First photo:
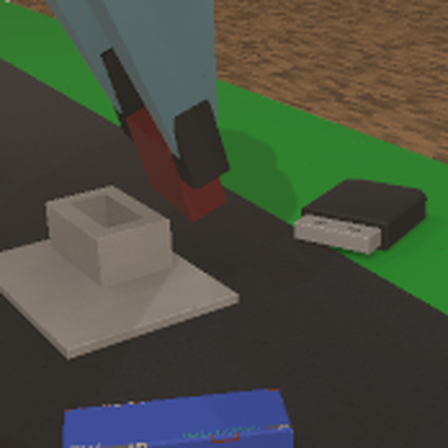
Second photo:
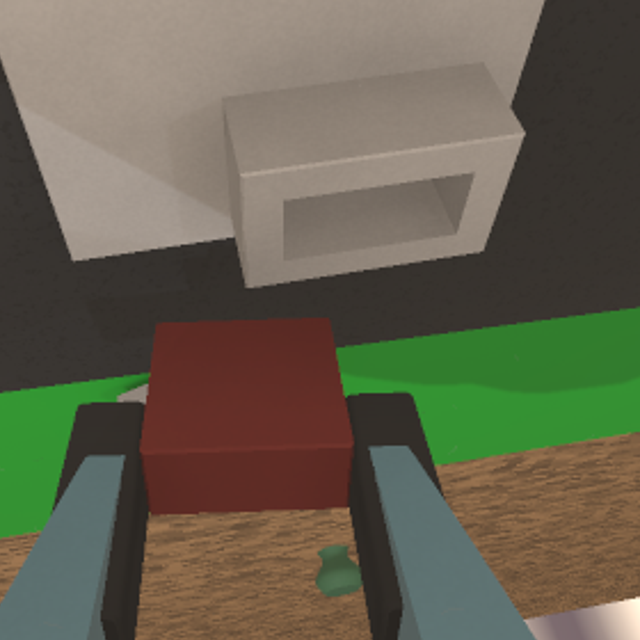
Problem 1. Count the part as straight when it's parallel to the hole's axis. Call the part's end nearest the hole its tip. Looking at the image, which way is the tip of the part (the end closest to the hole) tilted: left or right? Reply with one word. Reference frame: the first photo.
right

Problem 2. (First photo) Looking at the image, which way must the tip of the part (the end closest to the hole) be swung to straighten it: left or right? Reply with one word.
left

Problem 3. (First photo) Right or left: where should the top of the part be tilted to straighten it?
right

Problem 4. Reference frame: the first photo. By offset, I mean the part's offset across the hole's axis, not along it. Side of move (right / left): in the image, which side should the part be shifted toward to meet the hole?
Left

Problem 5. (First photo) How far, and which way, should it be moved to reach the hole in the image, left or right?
27.7 mm left

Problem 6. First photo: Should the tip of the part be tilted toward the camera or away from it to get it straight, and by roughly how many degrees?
Toward the camera, 15.4°

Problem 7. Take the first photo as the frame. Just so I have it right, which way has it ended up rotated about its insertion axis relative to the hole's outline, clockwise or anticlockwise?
Clockwise

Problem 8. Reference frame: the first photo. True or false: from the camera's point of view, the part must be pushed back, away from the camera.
True
